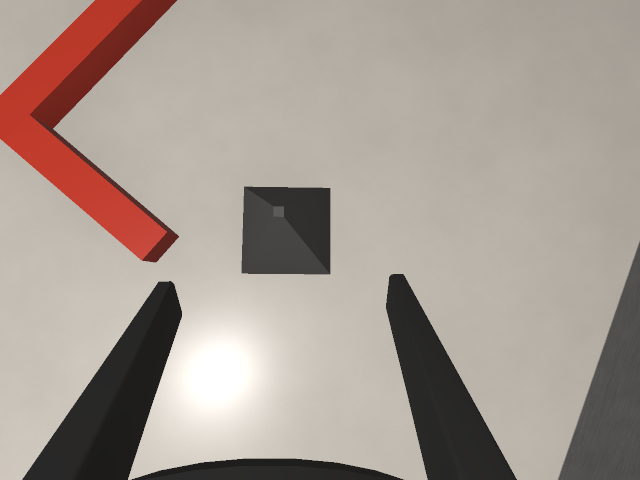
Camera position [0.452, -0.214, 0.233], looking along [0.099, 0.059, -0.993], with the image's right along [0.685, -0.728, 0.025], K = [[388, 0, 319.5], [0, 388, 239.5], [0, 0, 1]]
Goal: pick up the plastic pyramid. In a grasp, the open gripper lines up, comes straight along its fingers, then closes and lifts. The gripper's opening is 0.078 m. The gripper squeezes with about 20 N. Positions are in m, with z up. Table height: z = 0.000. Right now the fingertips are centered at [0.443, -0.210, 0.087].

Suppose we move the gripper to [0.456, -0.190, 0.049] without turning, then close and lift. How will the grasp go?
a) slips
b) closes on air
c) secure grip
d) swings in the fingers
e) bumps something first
b

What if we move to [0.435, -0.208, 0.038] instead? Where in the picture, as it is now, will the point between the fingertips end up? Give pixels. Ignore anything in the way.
[276, 301]

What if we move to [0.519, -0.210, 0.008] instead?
[381, 196]

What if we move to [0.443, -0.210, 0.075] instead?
[285, 293]
